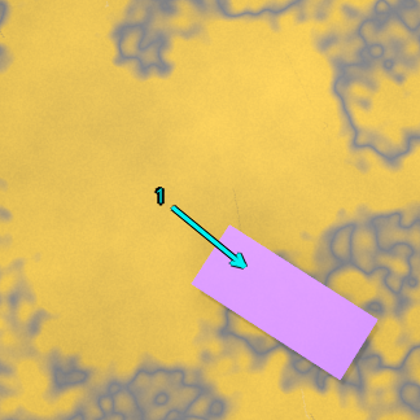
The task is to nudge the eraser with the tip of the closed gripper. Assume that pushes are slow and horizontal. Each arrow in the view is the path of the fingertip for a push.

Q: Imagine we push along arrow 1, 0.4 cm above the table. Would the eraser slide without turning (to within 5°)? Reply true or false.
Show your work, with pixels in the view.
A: The push goes from (173, 208) to (243, 265).
In the view, it goes mostly right.
The center of mass is at (284, 300).
The push's line passes through the center of mass.
Pushing right, through the center of mass, slides it with almost no turn.
Answer: true
